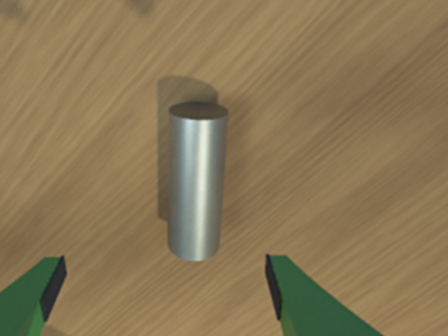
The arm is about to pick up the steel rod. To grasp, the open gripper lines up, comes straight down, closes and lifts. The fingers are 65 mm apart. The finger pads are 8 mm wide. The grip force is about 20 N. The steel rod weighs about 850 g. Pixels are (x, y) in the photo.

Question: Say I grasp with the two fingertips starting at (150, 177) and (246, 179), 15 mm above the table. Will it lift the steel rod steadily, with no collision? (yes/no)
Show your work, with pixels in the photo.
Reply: Way in: clear.
The fingers overlap it by 22 mm from their tips.
Width at the pads: 37 mm
Once gripped, the pads press on it head-on.
Weight: about 850 g
Center of mass: (195, 181), 0 mm horizontally from the middle of where it's gripped
The pads can hold that.
Answer: yes
